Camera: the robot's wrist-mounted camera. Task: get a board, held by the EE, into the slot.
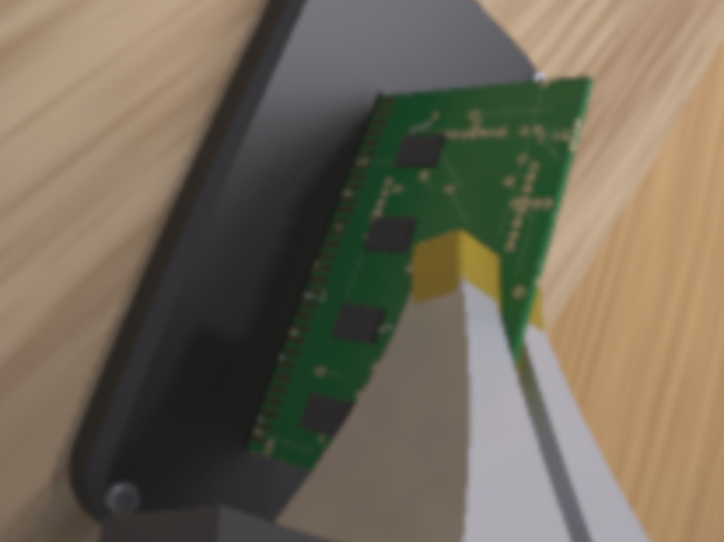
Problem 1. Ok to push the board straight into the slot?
Yes. It's lined up and straight, so guide it straight in.
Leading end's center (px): (318, 264)
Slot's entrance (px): (317, 263)
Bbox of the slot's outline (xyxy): [242, 91, 386, 451]
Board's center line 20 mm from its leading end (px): (414, 273)
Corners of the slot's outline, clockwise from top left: (377, 91), (386, 99), (254, 451), (242, 446)
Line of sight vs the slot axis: 42 degrees
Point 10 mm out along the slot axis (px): (362, 267)
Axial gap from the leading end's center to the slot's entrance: 0.2 mm
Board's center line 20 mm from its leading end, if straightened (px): (413, 273)
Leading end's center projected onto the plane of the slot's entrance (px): (318, 264)
